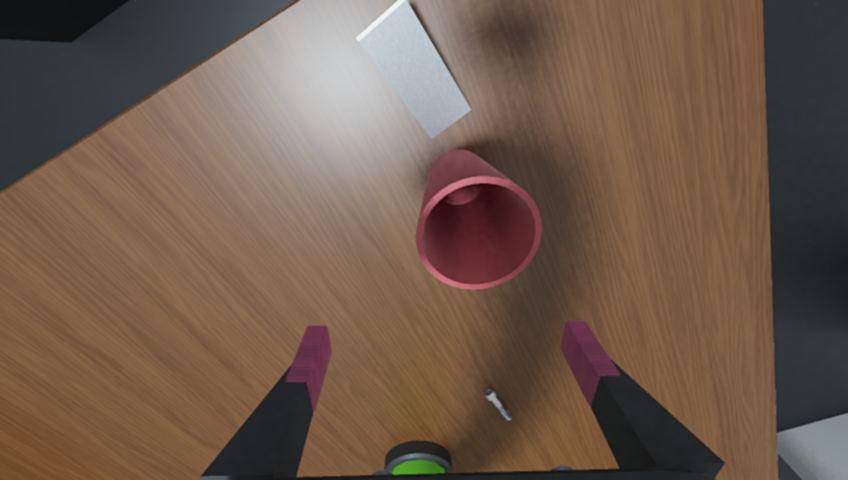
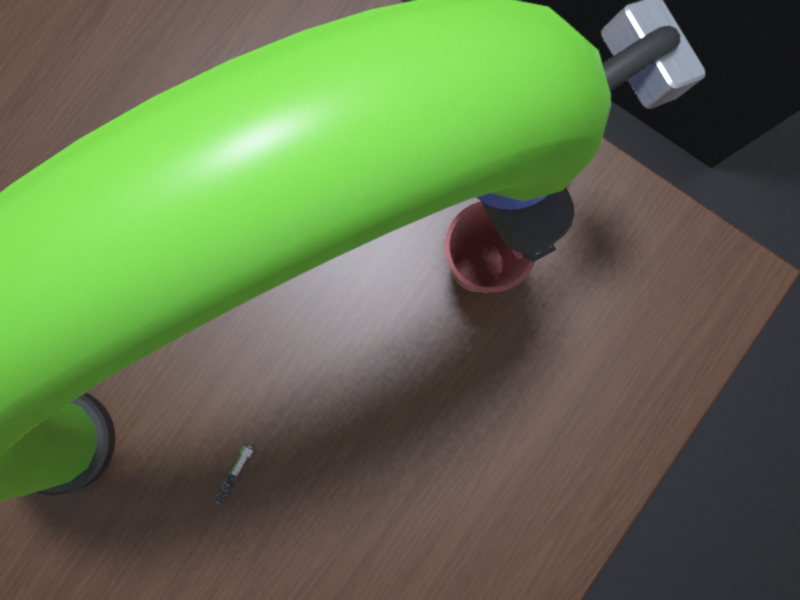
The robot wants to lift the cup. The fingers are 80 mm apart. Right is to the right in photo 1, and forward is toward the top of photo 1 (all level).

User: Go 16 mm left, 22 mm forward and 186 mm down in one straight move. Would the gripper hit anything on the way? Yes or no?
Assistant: Yes
